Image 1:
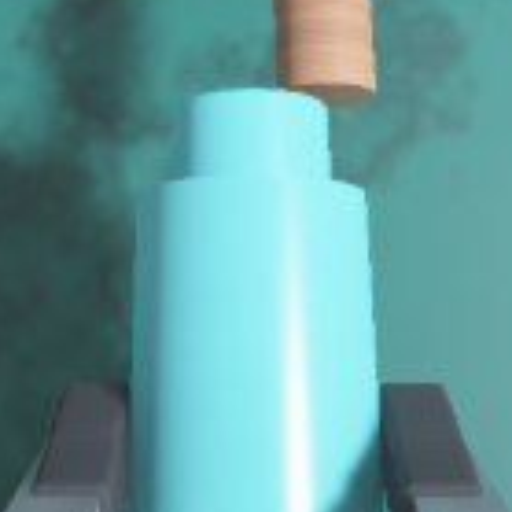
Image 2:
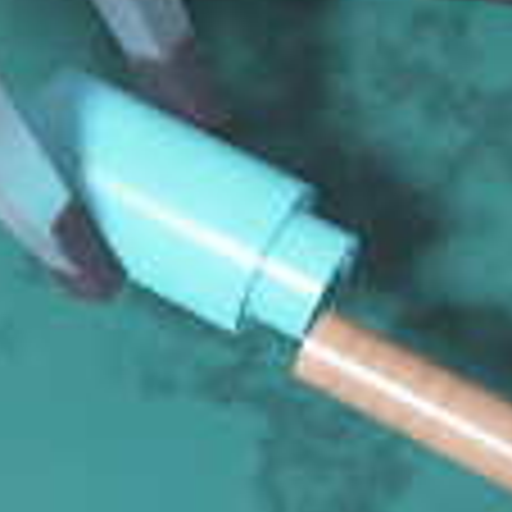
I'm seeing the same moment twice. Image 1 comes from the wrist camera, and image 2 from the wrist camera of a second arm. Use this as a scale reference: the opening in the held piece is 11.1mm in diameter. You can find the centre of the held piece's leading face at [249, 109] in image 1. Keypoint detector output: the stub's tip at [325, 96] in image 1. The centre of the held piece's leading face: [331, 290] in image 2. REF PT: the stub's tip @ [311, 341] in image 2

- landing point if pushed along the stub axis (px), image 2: [339, 295]
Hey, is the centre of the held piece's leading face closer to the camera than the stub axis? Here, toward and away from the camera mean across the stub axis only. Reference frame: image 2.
no
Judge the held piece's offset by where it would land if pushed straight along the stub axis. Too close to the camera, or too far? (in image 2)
Too far.
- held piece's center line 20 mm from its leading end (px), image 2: [210, 227]
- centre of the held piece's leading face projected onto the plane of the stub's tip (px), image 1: [249, 96]
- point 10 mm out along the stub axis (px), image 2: [250, 308]
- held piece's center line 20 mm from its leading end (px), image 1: [252, 311]
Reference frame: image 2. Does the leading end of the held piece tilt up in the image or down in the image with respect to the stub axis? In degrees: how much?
0°
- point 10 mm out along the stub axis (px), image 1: [330, 192]
